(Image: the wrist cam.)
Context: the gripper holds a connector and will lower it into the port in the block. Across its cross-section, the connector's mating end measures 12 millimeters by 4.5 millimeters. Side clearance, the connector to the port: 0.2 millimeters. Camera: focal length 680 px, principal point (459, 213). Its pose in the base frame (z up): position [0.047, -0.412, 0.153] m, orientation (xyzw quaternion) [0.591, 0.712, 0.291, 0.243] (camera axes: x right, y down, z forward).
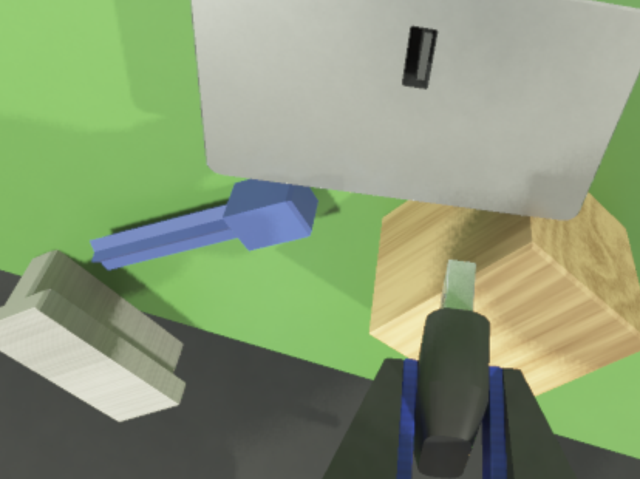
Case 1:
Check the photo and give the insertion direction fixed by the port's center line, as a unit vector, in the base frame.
[0.00, 0.00, -1.00]
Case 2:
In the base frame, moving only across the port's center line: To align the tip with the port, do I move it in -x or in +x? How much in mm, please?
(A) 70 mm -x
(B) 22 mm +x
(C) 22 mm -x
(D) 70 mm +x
C
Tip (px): (457, 283)
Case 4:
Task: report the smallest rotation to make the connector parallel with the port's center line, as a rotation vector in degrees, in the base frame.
[-3, 0, 0]
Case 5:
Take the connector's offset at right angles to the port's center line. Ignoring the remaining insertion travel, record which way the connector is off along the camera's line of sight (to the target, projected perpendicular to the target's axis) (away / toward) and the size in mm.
Away, 23 mm
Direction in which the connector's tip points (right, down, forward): [0.06, -0.69, 0.72]
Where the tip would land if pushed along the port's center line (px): (457, 162)
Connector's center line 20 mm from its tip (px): (449, 388)
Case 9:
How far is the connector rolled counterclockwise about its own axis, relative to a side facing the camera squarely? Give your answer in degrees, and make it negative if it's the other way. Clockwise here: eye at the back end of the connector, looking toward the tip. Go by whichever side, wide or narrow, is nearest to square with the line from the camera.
-5
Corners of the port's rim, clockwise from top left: (410, 25), (438, 29), (427, 89), (401, 85)
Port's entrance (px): (419, 58)
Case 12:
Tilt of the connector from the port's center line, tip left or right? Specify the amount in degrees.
3° right
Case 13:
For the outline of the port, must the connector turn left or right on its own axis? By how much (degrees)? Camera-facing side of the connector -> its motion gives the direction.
2° right
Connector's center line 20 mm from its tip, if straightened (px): (456, 389)
